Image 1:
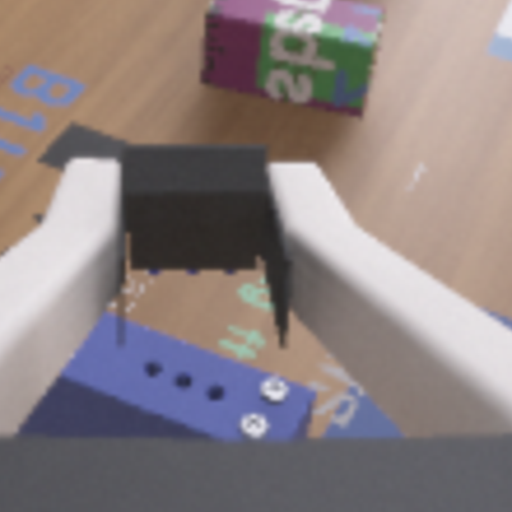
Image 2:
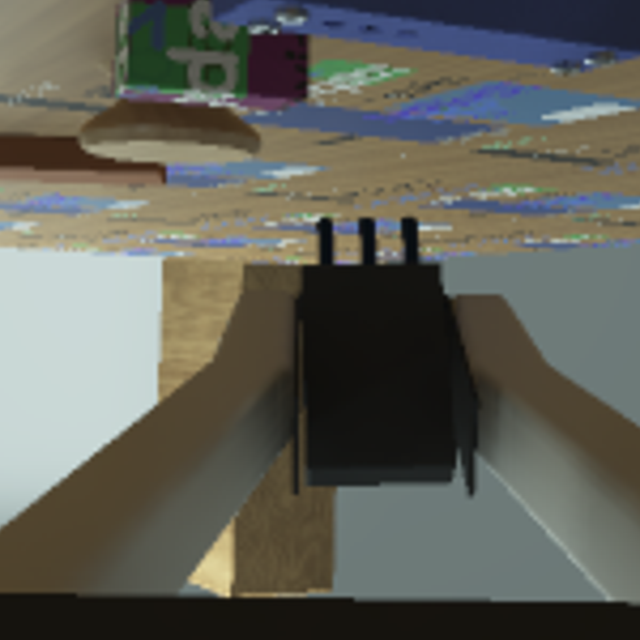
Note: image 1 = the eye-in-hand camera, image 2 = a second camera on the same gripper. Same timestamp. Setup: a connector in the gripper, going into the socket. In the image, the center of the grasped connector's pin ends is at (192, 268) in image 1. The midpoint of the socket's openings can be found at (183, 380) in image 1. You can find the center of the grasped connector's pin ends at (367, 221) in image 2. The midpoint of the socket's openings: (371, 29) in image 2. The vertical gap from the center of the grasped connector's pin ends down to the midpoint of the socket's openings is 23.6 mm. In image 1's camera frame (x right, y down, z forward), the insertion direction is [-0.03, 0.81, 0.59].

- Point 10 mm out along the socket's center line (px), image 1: (187, 335)
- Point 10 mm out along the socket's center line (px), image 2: (369, 109)
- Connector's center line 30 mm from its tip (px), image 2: (379, 461)
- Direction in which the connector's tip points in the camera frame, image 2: [-0.03, -0.86, 0.51]
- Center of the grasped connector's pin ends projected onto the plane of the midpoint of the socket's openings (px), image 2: (371, 29)
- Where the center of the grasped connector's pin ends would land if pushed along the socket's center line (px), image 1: (183, 381)
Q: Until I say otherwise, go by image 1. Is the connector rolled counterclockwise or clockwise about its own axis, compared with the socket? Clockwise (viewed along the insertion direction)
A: Counterclockwise
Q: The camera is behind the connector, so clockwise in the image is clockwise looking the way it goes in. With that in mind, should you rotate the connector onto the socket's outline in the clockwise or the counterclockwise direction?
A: Rotate it in the clockwise direction.
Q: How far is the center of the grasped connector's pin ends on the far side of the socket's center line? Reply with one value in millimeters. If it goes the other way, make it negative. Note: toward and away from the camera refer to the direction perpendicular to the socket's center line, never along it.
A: 0
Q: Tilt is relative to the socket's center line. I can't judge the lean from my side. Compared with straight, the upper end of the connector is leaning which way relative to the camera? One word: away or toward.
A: toward
